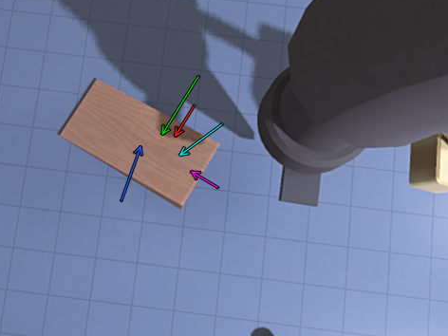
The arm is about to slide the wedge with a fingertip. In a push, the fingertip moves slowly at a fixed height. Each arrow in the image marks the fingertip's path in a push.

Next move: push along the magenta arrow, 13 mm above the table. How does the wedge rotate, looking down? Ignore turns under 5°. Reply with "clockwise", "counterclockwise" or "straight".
straight
